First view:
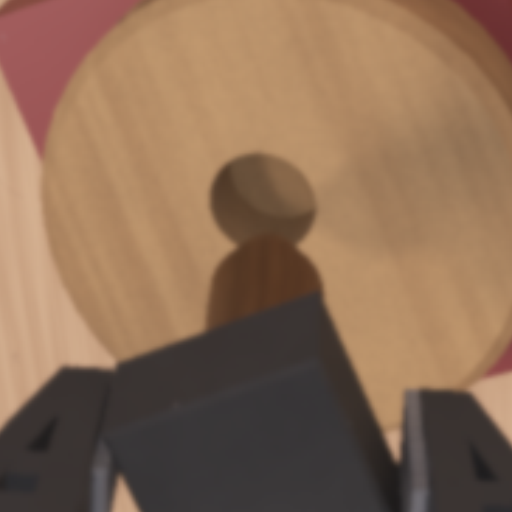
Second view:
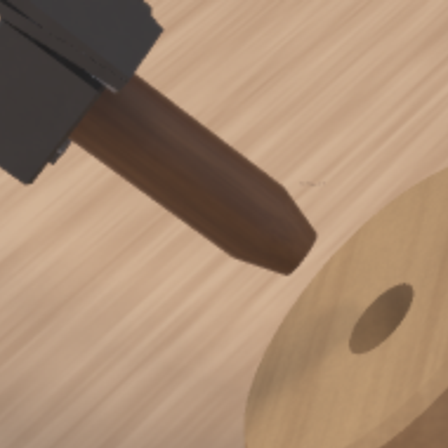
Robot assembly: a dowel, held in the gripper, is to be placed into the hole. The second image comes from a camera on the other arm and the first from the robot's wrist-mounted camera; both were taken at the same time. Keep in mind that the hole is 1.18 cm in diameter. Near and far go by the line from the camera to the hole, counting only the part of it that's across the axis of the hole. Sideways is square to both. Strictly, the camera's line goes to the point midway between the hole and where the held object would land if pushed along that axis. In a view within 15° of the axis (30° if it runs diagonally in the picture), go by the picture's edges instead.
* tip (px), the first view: [268, 264]
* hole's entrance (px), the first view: [262, 203]
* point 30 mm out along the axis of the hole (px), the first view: [194, 327]
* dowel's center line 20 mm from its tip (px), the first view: [262, 356]
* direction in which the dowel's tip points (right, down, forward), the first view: [0.06, -0.30, 0.95]
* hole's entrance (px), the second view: [381, 318]
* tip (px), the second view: [301, 254]
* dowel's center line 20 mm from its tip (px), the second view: [169, 156]
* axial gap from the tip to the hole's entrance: 12.5 mm
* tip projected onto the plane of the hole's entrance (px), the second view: [370, 315]
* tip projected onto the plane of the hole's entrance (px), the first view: [292, 215]

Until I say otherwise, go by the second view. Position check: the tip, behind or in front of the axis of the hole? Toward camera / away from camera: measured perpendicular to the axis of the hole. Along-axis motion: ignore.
behind

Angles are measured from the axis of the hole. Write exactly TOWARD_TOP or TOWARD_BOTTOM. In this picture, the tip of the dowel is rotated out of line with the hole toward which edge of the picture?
TOWARD_TOP

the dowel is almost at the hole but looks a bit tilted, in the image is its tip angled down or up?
its tip is angled up.

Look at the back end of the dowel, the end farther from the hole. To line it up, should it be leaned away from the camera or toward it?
Toward it

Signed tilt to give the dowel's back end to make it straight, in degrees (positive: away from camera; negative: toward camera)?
-9°

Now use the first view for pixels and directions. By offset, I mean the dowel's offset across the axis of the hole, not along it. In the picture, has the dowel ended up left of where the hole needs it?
No

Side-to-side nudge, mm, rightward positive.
-3.5 mm
